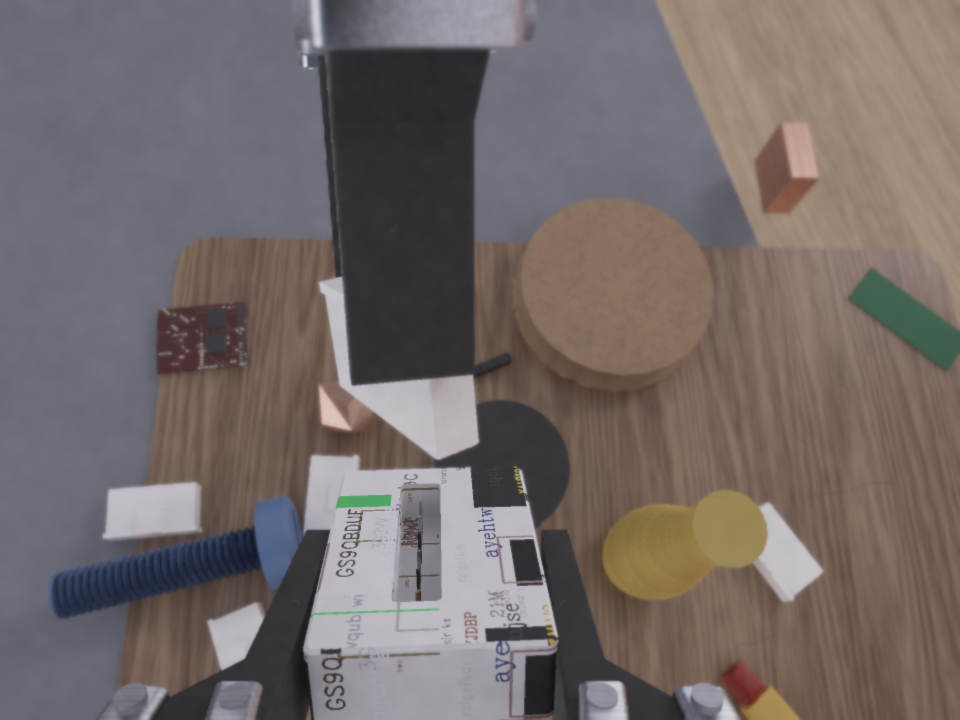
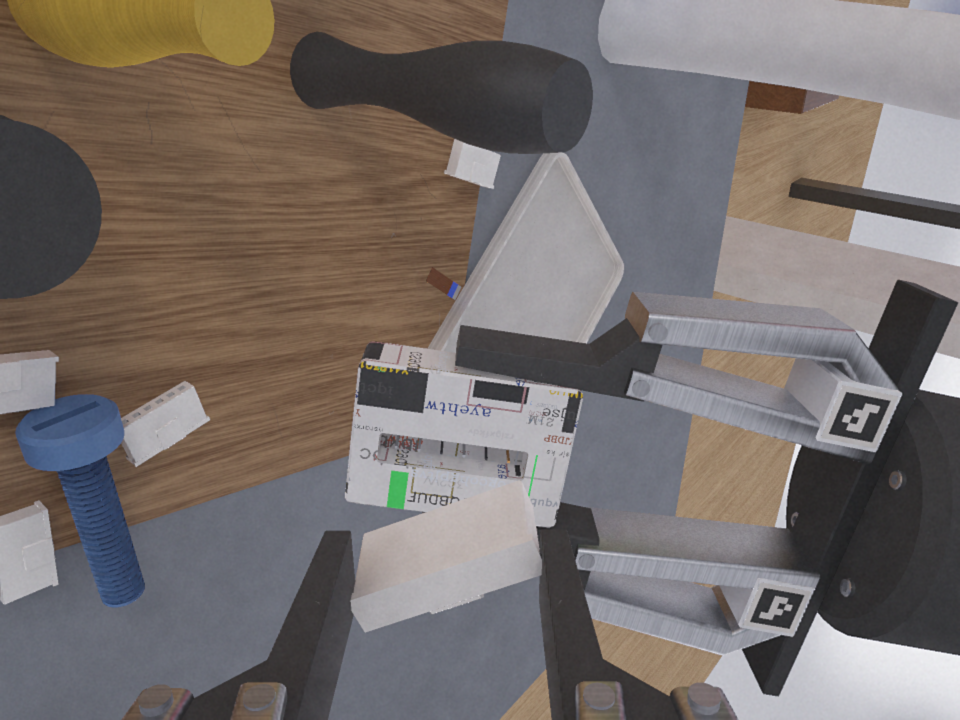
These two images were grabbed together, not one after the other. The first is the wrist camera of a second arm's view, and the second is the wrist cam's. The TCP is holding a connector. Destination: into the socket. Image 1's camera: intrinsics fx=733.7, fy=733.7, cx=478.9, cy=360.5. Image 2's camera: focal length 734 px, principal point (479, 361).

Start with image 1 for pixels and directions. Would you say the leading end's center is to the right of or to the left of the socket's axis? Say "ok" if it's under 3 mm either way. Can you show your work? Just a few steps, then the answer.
Leading end at (402, 412), socket at (418, 535)
Gap along the axis ≈ 26.8 mm
Pushed straight in, it lands at (407, 534)
Its miss has a component of 10.9 px left
Scale that way ≈ 5.07 px/mm
Offset = 10.9 / 5.07 = 2.1 mm
Answer: ok
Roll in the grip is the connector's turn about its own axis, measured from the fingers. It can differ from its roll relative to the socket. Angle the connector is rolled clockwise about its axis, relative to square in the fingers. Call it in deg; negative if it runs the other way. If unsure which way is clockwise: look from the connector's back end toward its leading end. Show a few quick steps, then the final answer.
Across its leading end, its midline runs from (382, 419) to (422, 405)
Square in the fingers, that would run from (379, 415) to (425, 408)
So it's rolled about 21° counterclockwise
Answer: -21
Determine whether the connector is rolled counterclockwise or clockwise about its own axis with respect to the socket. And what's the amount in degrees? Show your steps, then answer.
Across its leading end, its midline runs from (382, 419) to (422, 405)
Matched to the socket, that would run from (379, 414) to (425, 410)
So it's rolled about 31° counterclockwise
Answer: Counterclockwise, 31 degrees
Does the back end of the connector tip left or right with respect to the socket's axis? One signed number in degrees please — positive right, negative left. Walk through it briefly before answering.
Leading end at (402, 412)
10 mm back along its center line: (396, 362)
If it were straight, that would be at (400, 361)
The difference has a component of 4.3 px left
At about 5.59 px/mm, that's 4.3 / 5.59 = 0.8 mm
Its back end leans asin(0.8 / 10) = 5° that way, so its leading end points right
Answer: -5
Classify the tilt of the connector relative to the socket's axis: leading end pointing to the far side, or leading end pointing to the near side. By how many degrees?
Far side, 1 degree
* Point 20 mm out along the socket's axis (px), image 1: (415, 445)
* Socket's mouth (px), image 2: (452, 457)
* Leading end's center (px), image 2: (447, 520)
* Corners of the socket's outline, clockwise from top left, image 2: (379, 432), (529, 452), (523, 481), (376, 462)
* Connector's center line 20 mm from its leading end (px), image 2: (446, 581)
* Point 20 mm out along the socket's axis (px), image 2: (450, 497)
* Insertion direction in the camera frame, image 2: [-0.01, -0.35, 0.94]
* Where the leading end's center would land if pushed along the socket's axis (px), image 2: (450, 464)
